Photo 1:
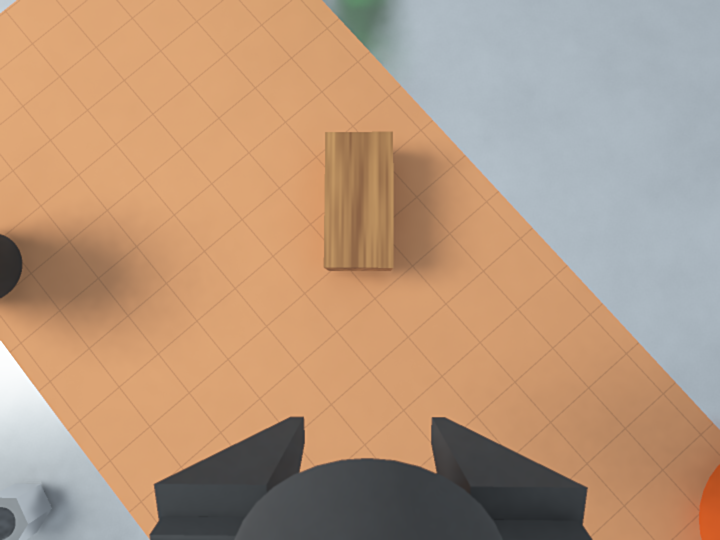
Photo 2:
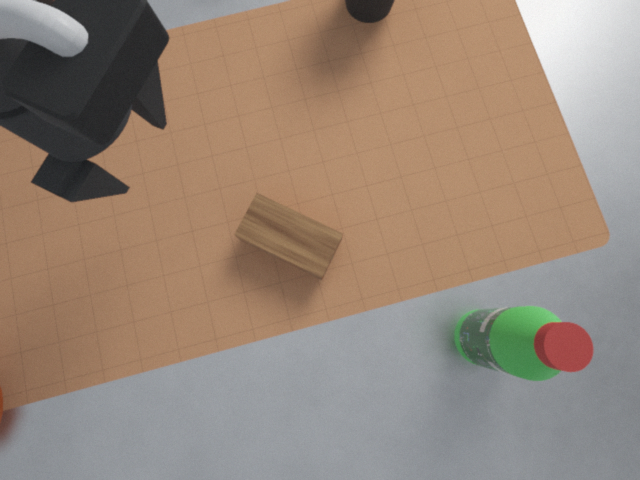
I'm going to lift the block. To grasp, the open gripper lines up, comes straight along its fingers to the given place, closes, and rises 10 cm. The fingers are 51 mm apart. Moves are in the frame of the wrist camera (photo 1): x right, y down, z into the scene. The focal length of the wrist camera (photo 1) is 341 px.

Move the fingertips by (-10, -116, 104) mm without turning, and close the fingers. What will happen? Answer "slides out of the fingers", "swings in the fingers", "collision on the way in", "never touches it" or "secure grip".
collision on the way in

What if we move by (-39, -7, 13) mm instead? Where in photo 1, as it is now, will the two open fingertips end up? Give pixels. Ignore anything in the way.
(220, 399) and (335, 400)

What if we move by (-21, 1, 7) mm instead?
(256, 424) and (377, 424)

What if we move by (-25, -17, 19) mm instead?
(257, 372) and (368, 372)
